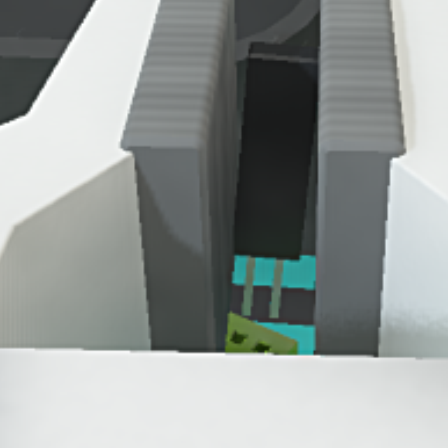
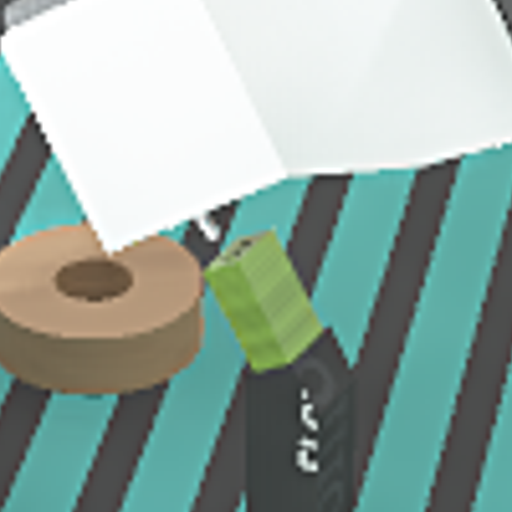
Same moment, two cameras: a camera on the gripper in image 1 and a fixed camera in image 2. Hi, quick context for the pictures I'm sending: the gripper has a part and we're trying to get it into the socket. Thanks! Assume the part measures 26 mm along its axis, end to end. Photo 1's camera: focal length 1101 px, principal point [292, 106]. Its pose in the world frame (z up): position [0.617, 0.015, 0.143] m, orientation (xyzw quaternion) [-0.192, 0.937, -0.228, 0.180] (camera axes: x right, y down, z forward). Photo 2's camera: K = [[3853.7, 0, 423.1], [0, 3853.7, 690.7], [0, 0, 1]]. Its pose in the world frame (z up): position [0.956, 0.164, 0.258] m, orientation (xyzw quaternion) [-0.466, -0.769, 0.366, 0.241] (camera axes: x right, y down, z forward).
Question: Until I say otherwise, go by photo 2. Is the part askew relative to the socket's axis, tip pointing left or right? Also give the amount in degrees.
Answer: 10 degrees right
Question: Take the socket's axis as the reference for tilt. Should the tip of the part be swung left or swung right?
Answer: It should be swung left.
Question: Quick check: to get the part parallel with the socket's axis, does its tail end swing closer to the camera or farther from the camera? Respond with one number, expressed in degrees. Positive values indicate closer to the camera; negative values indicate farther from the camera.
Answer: 7
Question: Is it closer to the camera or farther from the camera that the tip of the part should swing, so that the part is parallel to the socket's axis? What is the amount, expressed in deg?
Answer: 7 degrees farther
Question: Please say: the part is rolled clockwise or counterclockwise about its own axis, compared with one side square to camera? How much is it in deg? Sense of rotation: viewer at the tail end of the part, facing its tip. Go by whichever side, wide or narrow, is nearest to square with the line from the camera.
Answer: Hard to tell from this view: probably between 43 degrees clockwise and 31 degrees counterclockwise. A closer look or another angle would help.
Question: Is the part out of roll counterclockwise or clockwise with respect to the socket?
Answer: Counterclockwise
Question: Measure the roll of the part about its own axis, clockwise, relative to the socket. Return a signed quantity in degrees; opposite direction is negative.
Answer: -29
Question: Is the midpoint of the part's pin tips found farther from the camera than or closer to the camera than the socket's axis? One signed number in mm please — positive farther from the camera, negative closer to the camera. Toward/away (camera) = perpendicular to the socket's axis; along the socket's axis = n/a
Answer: 1
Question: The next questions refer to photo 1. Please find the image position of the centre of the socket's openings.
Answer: [249, 342]
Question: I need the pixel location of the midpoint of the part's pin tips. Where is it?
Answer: [260, 314]
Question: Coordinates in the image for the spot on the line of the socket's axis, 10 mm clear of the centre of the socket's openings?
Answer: [247, 259]
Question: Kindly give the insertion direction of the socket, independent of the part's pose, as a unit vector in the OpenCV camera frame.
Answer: [0.00, 0.84, 0.54]
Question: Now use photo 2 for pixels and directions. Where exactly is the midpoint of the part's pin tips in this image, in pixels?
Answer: [216, 236]
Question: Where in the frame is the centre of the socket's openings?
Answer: [238, 249]
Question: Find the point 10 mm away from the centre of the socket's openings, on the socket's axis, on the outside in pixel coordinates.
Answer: [195, 164]
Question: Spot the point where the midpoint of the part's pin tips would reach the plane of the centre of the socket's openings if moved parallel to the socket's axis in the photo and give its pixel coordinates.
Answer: [225, 253]
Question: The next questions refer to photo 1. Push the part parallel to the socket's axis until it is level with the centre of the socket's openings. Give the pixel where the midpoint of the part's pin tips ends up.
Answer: [260, 330]
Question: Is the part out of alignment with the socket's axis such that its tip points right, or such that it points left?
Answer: Left
